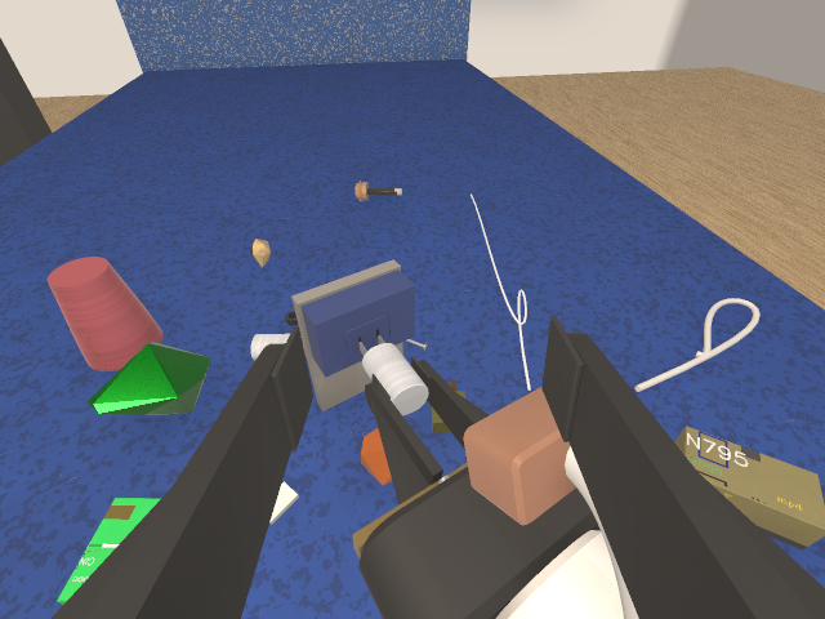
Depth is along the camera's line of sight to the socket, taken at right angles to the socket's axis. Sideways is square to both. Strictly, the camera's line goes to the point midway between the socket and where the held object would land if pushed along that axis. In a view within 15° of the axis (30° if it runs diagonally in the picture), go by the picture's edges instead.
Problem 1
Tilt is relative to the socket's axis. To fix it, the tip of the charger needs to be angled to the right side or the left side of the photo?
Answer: It needs to be angled to the left side.
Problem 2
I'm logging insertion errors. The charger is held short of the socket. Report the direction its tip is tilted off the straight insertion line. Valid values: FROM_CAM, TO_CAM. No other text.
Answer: FROM_CAM
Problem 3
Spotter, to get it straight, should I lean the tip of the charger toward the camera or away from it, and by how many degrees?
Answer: Toward the camera, 8°
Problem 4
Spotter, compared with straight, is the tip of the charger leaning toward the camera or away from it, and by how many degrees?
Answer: Away from the camera, 8°
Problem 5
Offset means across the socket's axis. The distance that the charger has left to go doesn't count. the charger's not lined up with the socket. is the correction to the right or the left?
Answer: to the right
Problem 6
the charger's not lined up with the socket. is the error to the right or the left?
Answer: to the left
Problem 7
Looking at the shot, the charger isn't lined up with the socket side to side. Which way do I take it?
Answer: Right
